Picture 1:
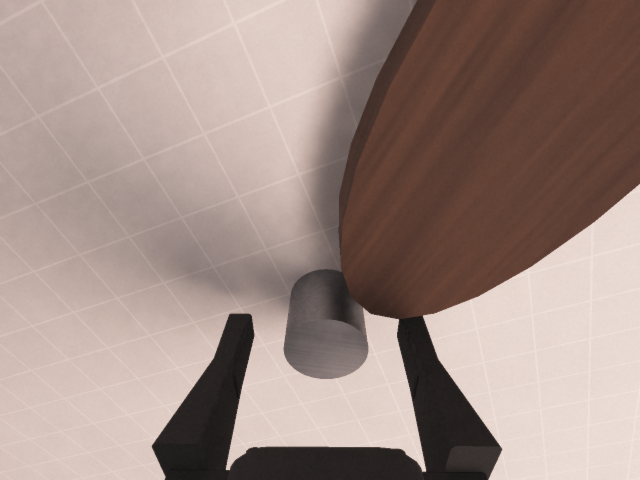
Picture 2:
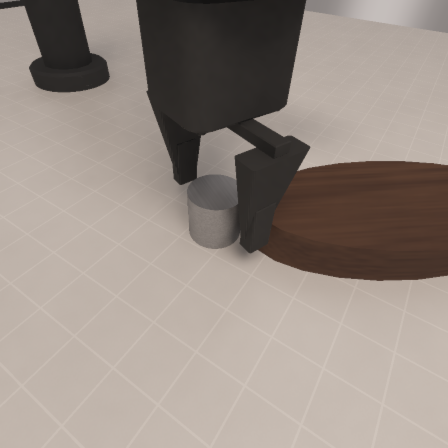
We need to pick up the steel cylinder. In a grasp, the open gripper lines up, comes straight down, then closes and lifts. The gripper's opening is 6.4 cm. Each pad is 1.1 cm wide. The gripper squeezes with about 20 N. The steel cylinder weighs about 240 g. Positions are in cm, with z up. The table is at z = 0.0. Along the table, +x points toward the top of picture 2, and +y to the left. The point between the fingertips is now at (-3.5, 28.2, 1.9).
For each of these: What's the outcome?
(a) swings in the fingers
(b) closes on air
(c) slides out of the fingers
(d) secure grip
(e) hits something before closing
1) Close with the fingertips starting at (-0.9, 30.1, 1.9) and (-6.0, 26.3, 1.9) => d
